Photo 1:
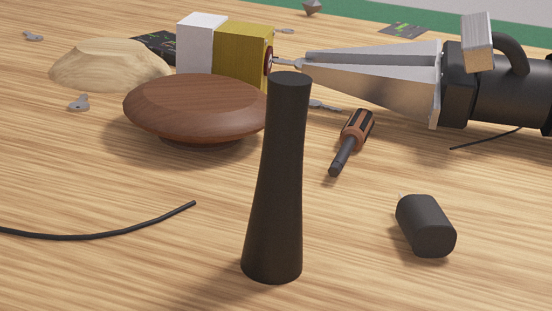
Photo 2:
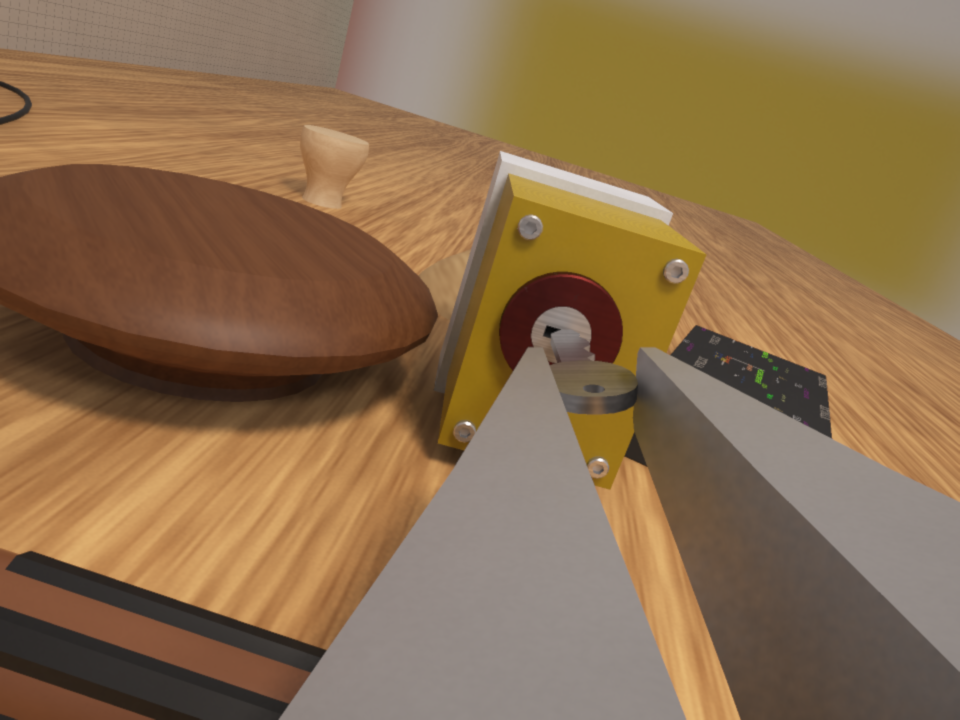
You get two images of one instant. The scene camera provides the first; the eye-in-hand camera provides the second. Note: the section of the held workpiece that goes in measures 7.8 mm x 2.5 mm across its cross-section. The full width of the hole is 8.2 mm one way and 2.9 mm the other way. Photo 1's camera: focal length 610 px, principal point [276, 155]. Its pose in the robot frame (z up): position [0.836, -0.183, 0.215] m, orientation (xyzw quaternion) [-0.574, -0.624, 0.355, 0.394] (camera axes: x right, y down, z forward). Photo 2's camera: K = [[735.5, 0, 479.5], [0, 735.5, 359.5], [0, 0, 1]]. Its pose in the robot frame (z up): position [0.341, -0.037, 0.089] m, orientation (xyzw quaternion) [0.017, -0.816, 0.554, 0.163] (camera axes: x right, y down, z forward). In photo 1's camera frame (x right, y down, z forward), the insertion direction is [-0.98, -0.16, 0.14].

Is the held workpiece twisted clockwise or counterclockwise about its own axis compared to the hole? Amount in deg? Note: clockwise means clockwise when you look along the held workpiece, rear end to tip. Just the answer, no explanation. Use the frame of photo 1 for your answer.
Counterclockwise, 17°
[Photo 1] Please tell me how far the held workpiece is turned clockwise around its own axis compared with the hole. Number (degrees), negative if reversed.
-17
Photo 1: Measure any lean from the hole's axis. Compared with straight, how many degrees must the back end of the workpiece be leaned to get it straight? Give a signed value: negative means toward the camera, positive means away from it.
-2°
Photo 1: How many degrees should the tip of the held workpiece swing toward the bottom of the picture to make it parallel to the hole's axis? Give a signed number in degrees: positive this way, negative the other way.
-1
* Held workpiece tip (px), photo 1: [271, 60]
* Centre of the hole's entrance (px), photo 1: [270, 61]
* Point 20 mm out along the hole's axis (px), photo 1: [290, 64]
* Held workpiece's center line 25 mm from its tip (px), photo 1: [298, 63]
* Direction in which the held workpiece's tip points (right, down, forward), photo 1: [-0.98, -0.14, 0.11]
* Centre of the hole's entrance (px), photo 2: [561, 335]
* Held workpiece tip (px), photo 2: [566, 334]
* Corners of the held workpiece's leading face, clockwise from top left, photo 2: [561, 329], [571, 329], [571, 339], [560, 339]
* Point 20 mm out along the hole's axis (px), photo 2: [570, 365]
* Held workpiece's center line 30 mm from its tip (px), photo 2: [588, 385]
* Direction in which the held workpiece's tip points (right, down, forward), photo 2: [-0.03, -0.35, 0.93]
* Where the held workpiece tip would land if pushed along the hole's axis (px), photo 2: [565, 332]
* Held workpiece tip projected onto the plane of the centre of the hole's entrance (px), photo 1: [270, 60]
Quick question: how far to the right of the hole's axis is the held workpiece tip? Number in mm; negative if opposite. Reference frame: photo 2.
1
